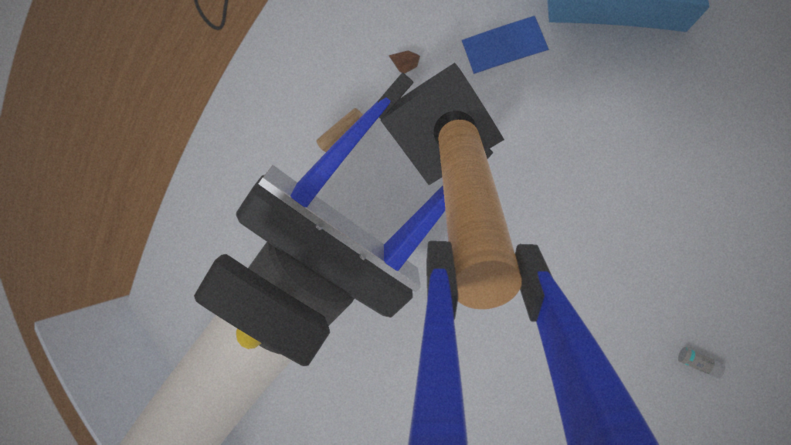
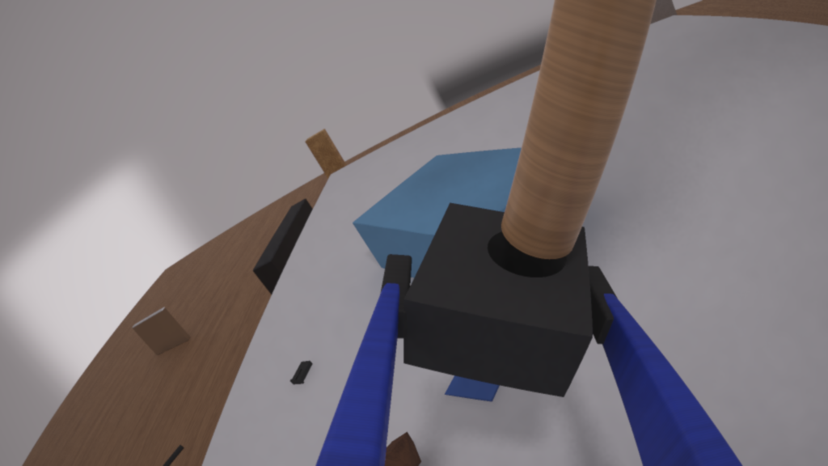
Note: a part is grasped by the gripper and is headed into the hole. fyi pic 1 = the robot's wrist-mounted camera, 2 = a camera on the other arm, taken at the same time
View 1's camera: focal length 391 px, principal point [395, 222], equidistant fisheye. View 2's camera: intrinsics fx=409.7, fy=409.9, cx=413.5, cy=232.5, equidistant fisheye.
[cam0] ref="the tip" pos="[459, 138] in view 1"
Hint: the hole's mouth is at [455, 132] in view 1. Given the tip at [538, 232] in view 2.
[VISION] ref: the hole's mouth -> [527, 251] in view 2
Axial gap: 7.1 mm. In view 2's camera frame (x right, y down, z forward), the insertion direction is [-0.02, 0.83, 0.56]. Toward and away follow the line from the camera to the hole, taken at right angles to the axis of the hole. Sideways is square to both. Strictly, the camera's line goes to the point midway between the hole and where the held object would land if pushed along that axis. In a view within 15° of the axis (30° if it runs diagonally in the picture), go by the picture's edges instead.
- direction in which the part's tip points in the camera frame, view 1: [0.05, -0.60, 0.80]
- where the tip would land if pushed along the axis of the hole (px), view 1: [457, 134]
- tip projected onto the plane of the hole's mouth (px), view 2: [533, 252]

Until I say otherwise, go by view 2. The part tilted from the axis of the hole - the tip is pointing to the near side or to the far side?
far side

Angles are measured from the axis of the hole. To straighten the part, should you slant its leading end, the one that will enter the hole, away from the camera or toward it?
toward

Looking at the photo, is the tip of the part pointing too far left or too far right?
It's pointing too far left.

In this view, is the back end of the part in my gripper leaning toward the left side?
No
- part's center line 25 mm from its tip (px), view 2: [562, 158]
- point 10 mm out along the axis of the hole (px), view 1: [457, 137]
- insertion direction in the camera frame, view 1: [0.05, -0.51, 0.86]
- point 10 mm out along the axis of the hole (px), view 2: [533, 223]
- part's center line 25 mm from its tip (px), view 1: [463, 160]

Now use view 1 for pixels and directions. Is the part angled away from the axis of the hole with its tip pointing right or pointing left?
right

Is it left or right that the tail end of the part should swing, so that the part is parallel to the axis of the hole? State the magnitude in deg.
3° right
